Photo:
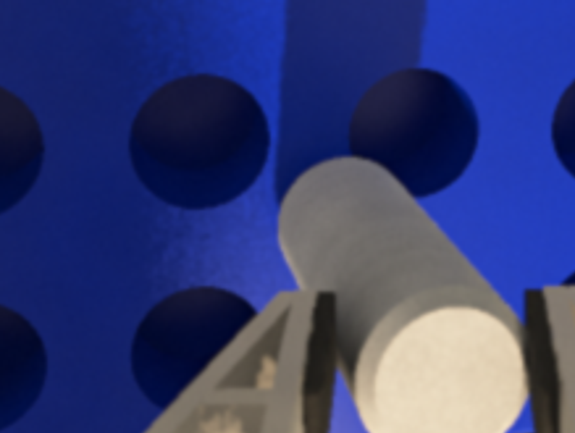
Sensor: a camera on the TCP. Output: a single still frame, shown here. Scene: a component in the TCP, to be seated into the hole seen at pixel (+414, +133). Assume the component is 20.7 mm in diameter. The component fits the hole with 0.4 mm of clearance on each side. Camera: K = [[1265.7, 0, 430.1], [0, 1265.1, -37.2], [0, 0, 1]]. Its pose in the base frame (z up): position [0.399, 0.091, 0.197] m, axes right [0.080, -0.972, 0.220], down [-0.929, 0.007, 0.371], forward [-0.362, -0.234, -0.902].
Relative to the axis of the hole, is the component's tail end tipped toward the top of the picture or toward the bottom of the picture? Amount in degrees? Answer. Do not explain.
up, 0.8°
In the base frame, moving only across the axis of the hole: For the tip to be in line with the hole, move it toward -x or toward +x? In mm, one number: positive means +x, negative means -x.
12
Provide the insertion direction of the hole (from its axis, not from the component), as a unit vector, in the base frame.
[-0.26, 0.00, -0.97]
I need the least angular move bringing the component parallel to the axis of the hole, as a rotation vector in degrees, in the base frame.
[-2, -1, 0]
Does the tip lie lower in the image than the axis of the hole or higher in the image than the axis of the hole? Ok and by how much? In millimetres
lower, 12 mm
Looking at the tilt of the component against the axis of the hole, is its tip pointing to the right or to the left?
left
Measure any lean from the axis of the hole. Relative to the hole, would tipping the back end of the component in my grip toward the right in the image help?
No
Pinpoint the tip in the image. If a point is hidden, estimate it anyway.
(342, 219)
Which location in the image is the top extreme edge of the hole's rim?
(414, 68)
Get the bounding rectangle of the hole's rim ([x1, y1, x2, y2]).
[348, 68, 478, 198]
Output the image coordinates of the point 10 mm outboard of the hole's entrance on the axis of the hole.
(429, 150)
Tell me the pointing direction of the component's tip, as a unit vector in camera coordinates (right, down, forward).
[-0.27, -0.11, 0.96]
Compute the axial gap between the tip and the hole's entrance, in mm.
4 mm
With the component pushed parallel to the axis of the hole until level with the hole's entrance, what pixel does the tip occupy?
(338, 212)
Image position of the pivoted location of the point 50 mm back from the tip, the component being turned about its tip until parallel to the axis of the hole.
(412, 353)
